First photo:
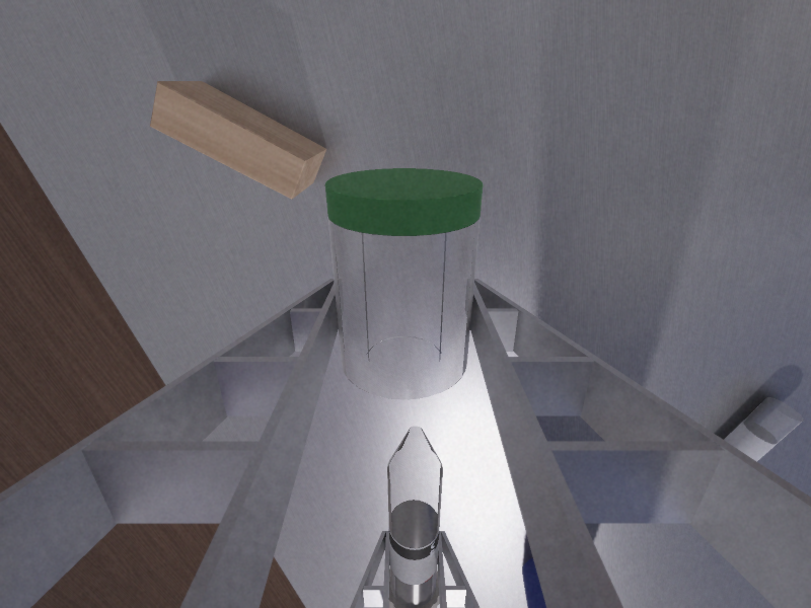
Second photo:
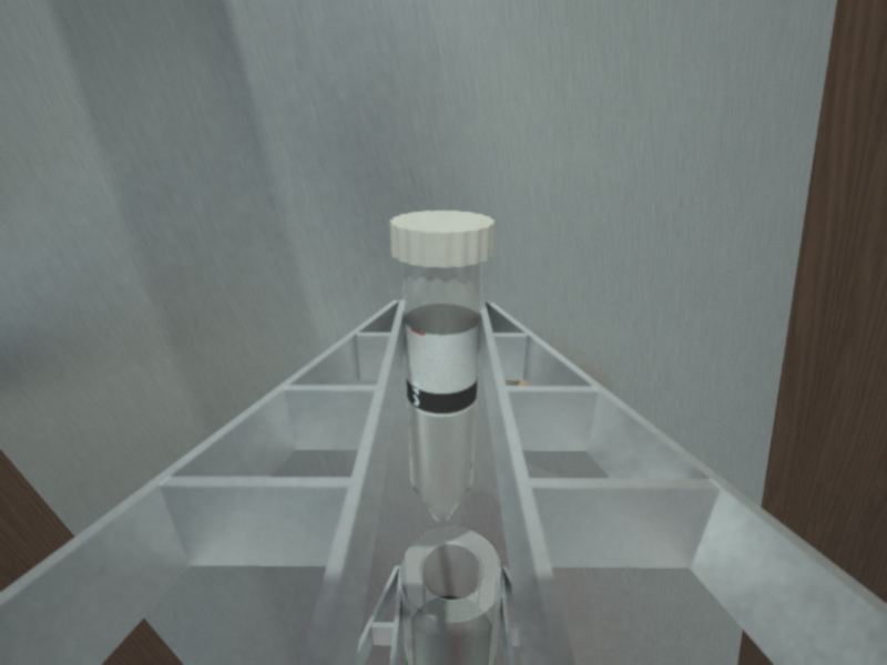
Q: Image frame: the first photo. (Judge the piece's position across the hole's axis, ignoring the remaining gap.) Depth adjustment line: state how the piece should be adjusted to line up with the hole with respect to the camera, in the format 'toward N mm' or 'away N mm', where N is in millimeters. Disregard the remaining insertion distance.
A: away 1 mm
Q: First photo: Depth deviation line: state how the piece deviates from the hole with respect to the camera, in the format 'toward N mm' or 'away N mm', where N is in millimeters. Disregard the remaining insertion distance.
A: toward 1 mm
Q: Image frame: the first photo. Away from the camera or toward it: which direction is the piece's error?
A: Toward the camera.
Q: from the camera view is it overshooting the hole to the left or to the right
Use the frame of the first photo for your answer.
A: to the right
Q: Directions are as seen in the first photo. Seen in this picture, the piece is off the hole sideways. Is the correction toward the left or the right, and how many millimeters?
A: Toward the left, 4 mm
